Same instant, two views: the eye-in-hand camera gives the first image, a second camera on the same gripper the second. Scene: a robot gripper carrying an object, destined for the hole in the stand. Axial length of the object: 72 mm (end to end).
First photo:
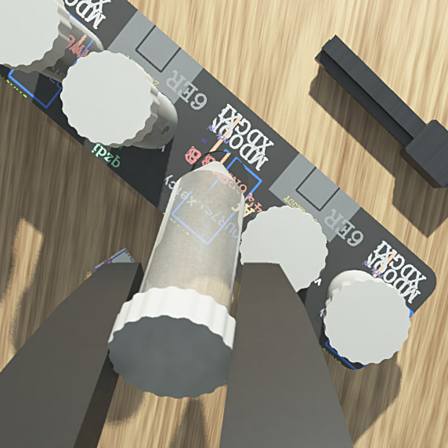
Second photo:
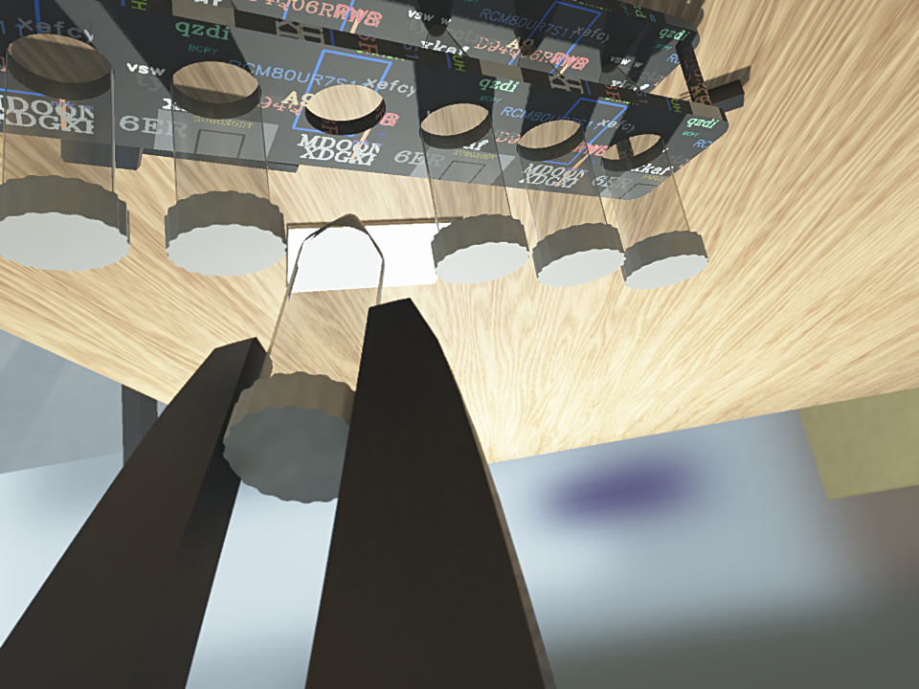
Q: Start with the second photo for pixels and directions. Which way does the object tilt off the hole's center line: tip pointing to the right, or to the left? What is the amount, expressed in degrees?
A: Right, 10°
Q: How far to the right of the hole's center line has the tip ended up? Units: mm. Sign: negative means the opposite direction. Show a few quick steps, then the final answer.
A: Tip at (350, 222), hole at (345, 111)
Gap along the axis ≈ 28.5 mm
Pushed straight in, it lands at (336, 120)
Its miss has a component of 10.1 px to the left
Scale that way ≈ 4.07 px/mm
Offset = 10.1 / 4.07 = 2.5 mm
So: -2.5
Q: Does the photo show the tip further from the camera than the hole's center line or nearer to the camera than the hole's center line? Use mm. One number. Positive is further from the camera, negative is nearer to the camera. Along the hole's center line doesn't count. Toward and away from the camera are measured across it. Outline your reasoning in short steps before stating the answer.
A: Tip at (350, 222), hole at (345, 111)
Gap along the axis ≈ 28.5 mm
Pushed straight in, it lands at (336, 120)
Its miss has a component of 8.7 px further from the camera
Scale that way ≈ 2.52 px/mm
Offset = 8.7 / 2.52 = 3.5 mm
So: 3.5
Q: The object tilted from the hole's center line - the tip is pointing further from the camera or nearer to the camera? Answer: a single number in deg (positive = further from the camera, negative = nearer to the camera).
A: 31
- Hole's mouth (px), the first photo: (218, 180)
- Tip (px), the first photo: (216, 168)
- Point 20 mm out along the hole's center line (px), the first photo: (208, 178)
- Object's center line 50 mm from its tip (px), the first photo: (189, 284)
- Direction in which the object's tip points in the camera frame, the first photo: [0.00, -0.65, 0.76]
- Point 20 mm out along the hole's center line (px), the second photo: (355, 182)
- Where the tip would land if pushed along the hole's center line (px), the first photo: (228, 173)
